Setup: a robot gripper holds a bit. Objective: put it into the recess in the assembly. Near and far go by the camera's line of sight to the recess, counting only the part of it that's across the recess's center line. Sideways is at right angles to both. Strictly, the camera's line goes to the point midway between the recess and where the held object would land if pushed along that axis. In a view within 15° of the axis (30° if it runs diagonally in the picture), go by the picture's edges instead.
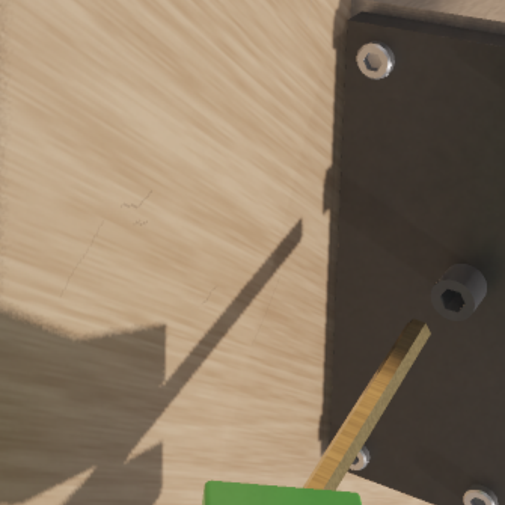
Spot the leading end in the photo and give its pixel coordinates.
[419, 327]
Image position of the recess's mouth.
[452, 300]
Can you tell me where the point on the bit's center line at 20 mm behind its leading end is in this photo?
[365, 414]
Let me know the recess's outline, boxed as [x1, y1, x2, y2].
[440, 289, 464, 312]
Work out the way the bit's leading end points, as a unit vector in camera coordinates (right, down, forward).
[0.50, -0.53, 0.69]
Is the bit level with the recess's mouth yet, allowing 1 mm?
No
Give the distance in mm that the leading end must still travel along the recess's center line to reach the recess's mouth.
7.4 mm
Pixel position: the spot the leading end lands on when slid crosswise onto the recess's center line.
[435, 322]
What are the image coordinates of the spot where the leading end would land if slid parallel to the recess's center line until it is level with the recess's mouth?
[436, 306]
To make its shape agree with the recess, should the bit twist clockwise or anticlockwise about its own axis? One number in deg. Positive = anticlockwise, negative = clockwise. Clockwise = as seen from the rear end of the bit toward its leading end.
+5
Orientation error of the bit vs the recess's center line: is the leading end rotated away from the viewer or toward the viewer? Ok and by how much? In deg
Toward, 10°
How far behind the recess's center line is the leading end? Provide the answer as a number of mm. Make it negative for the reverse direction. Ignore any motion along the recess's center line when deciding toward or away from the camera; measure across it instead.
+2.8
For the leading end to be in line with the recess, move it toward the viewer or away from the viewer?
Toward
